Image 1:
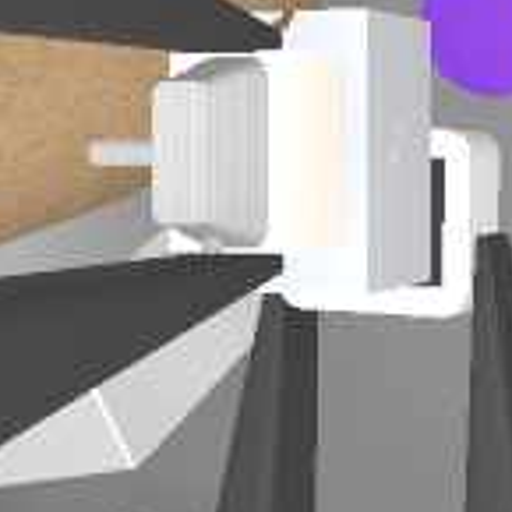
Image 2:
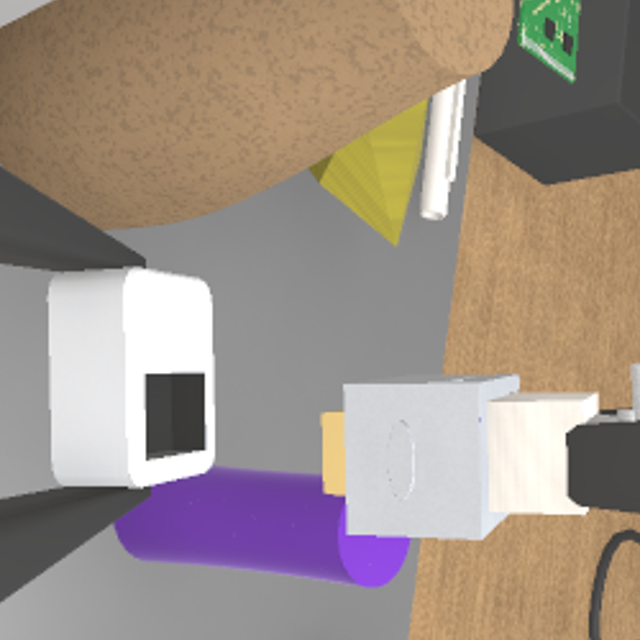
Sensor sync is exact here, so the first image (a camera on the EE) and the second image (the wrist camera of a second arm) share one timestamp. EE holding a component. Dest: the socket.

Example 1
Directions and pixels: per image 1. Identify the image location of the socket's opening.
[405, 221]
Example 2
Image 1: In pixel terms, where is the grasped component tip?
[376, 150]
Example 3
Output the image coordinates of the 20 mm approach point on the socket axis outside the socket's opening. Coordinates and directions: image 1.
[358, 225]
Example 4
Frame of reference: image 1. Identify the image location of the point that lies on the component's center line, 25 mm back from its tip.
[306, 151]
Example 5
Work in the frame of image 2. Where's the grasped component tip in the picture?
[342, 446]
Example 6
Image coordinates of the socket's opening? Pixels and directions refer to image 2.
[177, 414]
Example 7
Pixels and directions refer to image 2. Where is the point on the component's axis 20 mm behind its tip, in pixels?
[443, 447]
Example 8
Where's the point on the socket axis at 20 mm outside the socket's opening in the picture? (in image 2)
[274, 412]
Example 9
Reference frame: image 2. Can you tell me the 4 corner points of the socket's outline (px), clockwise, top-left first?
[144, 373], [204, 372], [206, 449], [146, 460]
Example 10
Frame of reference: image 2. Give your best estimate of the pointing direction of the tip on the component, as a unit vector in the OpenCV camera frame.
[-0.94, 0.02, 0.33]
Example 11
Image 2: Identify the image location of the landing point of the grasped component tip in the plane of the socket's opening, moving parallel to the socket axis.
[207, 446]
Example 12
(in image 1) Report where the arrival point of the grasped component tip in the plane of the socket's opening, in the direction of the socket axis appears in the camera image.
[443, 152]
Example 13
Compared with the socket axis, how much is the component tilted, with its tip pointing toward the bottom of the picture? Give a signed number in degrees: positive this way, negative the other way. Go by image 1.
-1
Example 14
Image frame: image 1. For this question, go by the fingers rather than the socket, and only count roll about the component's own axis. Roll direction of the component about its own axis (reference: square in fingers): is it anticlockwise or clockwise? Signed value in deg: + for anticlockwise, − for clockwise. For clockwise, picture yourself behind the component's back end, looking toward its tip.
0
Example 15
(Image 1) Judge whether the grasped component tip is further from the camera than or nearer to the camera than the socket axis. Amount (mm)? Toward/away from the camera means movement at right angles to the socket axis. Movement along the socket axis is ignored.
8.1 mm nearer
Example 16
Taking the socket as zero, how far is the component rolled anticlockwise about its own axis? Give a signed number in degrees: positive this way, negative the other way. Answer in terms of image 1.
1
